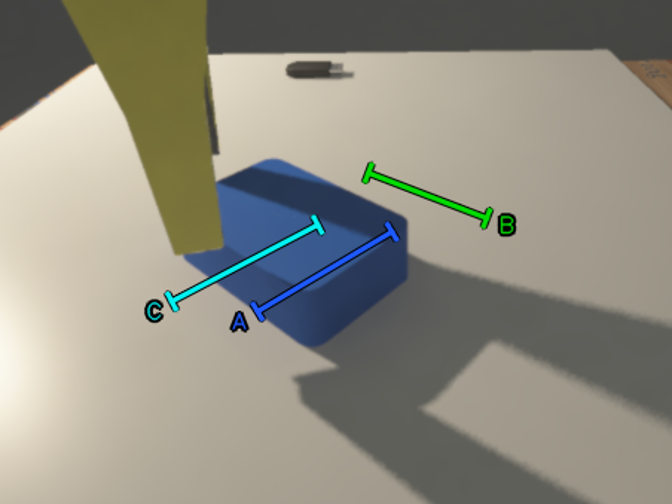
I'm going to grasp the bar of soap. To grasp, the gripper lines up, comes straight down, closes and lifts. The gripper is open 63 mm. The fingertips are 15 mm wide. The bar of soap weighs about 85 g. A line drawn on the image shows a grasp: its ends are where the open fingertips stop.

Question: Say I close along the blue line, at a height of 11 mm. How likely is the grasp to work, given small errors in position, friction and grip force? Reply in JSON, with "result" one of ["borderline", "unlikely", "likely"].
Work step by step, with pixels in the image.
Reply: Open fingertips: (257, 311) and (391, 231)
Way in: clear.
The fingers overlap it by 13 mm from their tips.
Width at the pads: 53 mm
Once gripped, the pads press on it head-on.
Weight: about 85 g
Center of mass: (289, 238), 24 mm horizontally from the middle of where it's gripped
The pads can hold that.
Answer: {"result": "likely"}
